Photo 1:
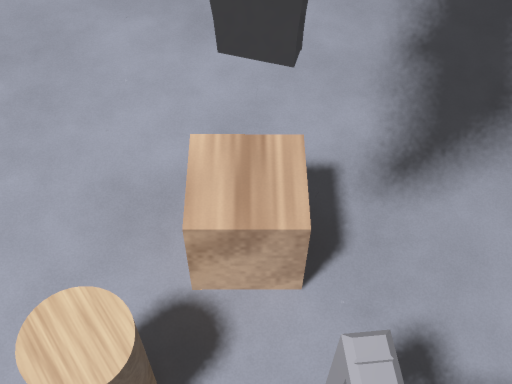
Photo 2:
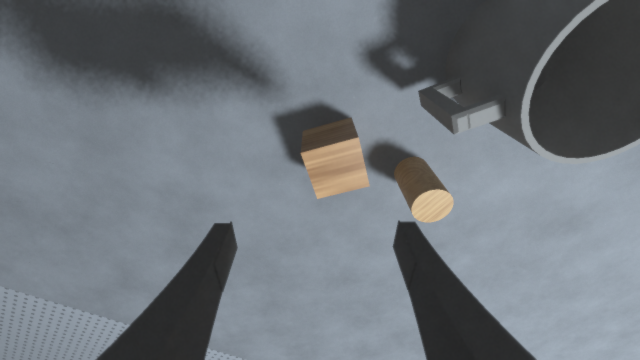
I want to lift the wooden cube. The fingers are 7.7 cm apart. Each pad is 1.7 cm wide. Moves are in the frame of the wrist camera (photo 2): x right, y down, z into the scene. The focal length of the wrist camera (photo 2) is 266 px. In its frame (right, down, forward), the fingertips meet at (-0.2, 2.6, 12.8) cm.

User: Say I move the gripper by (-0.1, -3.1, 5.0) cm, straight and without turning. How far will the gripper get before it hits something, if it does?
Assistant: All the way

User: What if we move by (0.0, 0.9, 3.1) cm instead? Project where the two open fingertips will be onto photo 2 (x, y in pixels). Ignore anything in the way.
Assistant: (251, 239) and (380, 238)

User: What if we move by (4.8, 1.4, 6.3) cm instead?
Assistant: (329, 236) and (436, 235)

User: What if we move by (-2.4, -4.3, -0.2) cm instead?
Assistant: (182, 144) and (346, 143)

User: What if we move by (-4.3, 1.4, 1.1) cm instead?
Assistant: (159, 257) and (307, 255)

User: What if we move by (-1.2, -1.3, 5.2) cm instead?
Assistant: (242, 200) and (355, 199)

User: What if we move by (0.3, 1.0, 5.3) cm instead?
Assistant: (264, 232) and (377, 232)

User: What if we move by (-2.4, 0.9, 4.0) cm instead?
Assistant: (217, 235) and (339, 235)

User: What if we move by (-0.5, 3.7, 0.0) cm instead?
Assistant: (224, 312) and (384, 310)
